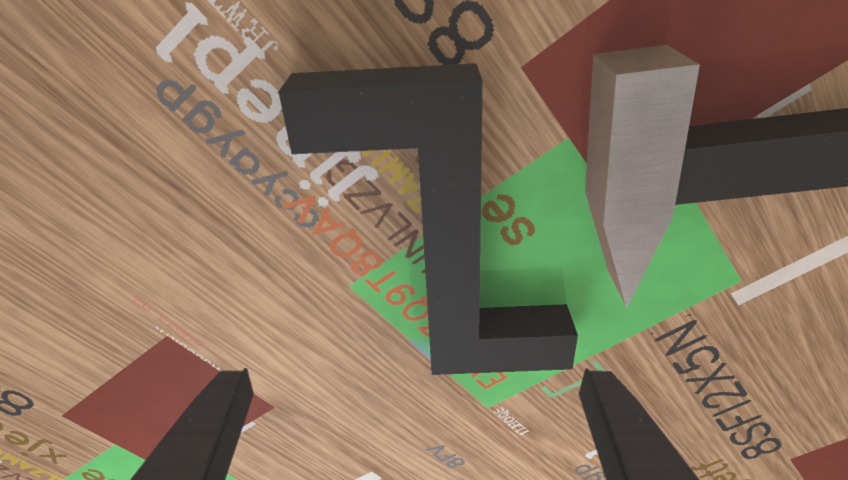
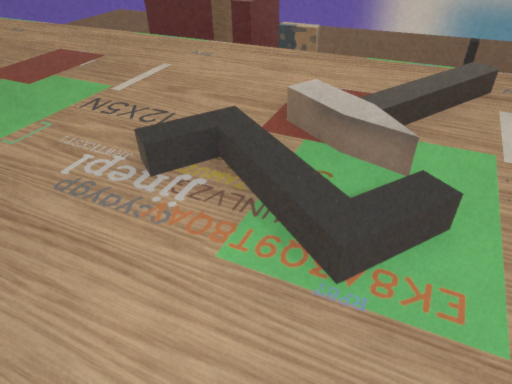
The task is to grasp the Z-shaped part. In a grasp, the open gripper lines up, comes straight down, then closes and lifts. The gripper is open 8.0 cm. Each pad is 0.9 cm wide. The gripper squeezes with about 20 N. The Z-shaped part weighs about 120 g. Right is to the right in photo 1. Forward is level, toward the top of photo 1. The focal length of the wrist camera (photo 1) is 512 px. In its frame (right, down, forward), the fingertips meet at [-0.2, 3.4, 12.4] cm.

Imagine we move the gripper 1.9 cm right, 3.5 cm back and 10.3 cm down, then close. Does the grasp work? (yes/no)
yes

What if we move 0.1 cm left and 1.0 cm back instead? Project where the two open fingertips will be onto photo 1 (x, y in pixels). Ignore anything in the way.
[254, 406] and [571, 407]

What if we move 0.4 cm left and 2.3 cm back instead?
[253, 440] and [553, 439]
